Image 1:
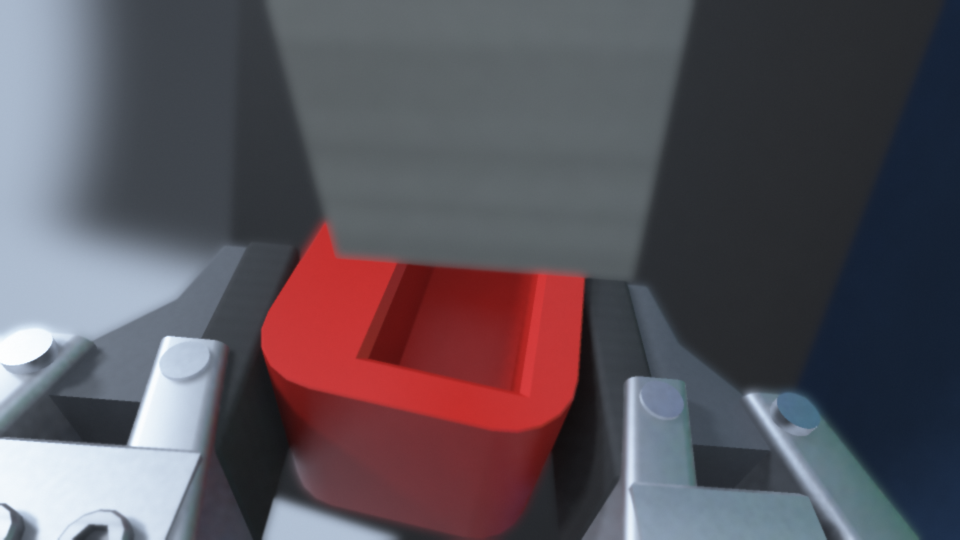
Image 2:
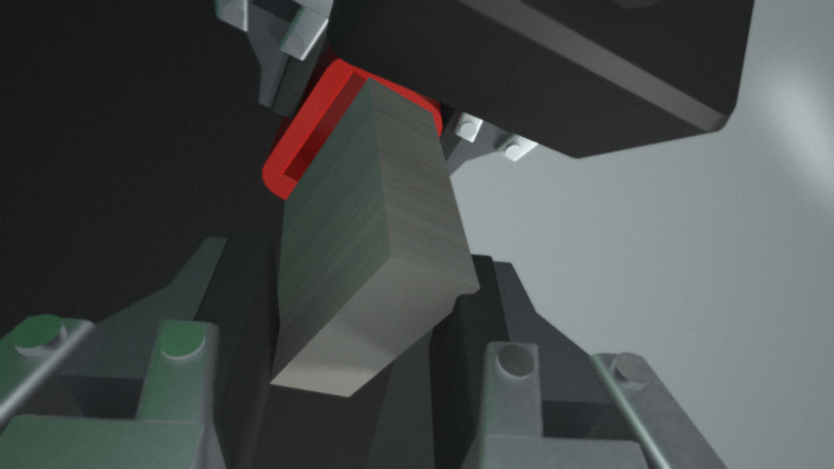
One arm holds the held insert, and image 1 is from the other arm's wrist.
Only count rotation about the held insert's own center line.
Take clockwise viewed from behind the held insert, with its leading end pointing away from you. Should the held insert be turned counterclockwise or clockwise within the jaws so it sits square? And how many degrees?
28° counterclockwise
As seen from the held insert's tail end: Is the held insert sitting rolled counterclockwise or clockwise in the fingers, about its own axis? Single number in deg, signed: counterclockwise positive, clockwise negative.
-28
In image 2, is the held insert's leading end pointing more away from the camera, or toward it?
away
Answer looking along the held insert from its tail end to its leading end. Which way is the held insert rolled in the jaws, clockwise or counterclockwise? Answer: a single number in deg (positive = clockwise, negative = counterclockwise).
28
